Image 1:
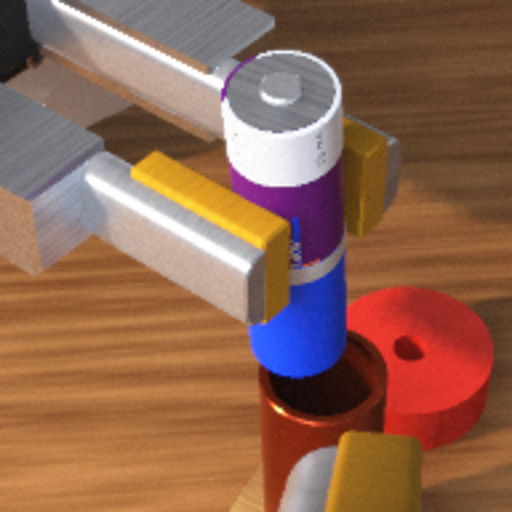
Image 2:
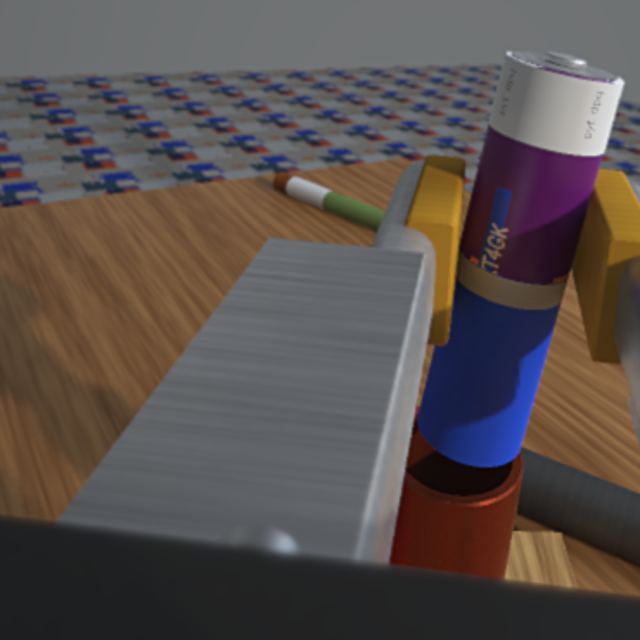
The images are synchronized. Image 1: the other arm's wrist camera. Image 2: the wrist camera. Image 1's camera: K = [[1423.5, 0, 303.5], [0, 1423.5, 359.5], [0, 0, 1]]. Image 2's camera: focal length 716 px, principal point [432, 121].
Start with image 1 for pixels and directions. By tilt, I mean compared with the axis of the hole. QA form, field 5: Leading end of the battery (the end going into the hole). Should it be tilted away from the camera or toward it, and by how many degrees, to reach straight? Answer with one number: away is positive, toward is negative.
-6°
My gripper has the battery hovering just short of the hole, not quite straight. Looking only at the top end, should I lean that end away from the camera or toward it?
Away from the camera.
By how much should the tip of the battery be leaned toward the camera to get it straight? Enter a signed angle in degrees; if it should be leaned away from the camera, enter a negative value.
6°
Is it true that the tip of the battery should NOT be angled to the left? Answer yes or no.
no
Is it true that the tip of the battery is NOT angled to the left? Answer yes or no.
yes
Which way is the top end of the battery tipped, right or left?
It's tipped left.
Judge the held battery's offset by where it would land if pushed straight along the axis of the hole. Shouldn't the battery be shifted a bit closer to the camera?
Yes
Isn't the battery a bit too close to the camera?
No
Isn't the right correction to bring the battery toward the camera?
Yes
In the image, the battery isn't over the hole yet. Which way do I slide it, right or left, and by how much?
Right, 4.7 mm
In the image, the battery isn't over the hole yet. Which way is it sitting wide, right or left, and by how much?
Left, 4.7 mm
